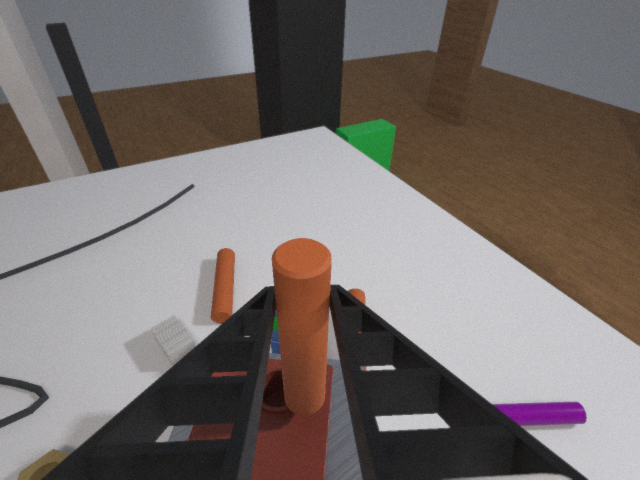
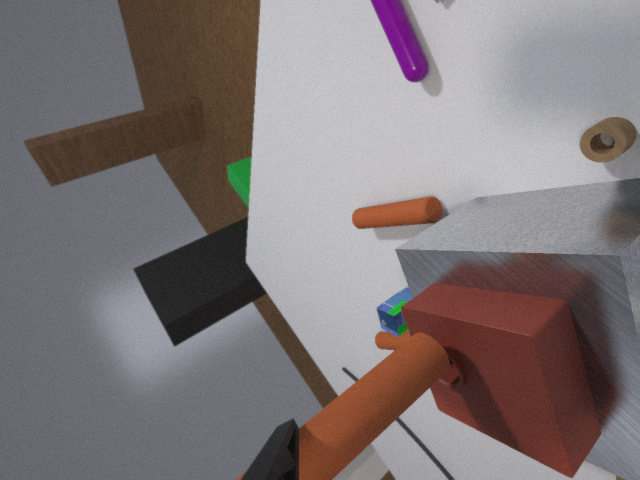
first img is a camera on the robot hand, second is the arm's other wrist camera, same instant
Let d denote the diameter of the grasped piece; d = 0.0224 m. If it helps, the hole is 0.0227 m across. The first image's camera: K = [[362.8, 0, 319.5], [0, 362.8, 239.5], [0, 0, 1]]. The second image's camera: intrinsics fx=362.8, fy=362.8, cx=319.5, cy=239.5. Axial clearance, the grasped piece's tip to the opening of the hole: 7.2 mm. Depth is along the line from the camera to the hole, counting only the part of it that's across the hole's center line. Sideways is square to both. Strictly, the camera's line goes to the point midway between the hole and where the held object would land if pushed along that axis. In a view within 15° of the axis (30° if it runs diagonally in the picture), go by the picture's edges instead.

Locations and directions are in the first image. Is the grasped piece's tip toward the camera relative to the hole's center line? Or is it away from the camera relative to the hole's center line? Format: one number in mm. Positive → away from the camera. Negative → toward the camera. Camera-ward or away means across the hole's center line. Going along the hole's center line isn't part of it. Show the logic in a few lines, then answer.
The first image: tip at [304, 396], hole at [277, 387]
The second image: tip at [432, 350], hole at [439, 366]
Let g be the gap along the axis, d the offset away from the first image's camera, and s the offset to the right in the first image
s ≈ 14.7 mm
In the first image it looks -7.1 mm out along the axis: 0.49 g + 0.87 d - 0.06 s = -7.1
In the second image it looks -2.5 mm out along the axis: 0.86 g + 0.44 d - 0.25 s = -2.5
Solving: g = 7.1 mm, d = -11.1 mm
Answer: -11.1
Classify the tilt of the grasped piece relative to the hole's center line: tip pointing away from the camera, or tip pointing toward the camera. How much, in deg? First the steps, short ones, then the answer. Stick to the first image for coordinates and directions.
Tip at [304, 396]
50 mm back along its center line: [303, 342]
If it were straight, that would be at [303, 342]
The difference has a component of 0.0 px toward the camera
At about 1.83 px/mm, that's 0.0 / 1.83 = 0.0 mm
Its tail end leans asin(0.0 / 50) = 0° that way
Answer: 0 degrees
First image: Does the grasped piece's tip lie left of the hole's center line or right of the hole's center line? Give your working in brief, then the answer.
Tip at [304, 396], hole at [277, 387]
Gap along the axis ≈ 7.2 mm
Pushed straight in, it lands at [304, 402]
Its miss has a component of 25.9 px right
Scale that way ≈ 1.75 px/mm
Offset = 25.9 / 1.75 = 14.8 mm
Answer: right
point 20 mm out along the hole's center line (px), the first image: [275, 368]
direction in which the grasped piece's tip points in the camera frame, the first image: [-0.02, 0.77, 0.63]
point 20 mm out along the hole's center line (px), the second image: [414, 389]
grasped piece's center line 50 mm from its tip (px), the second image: [358, 415]
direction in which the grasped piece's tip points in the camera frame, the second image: [0.78, -0.42, 0.45]
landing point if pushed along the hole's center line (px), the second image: [441, 342]
